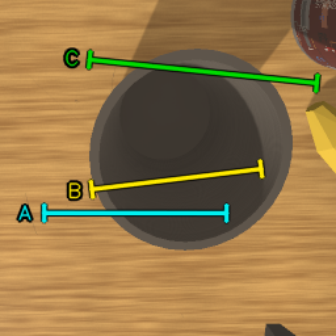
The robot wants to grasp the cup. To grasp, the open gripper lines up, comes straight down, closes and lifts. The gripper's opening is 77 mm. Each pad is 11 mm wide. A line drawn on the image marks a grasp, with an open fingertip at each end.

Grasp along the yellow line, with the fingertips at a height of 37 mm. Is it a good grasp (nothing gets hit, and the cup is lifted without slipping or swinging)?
Yes
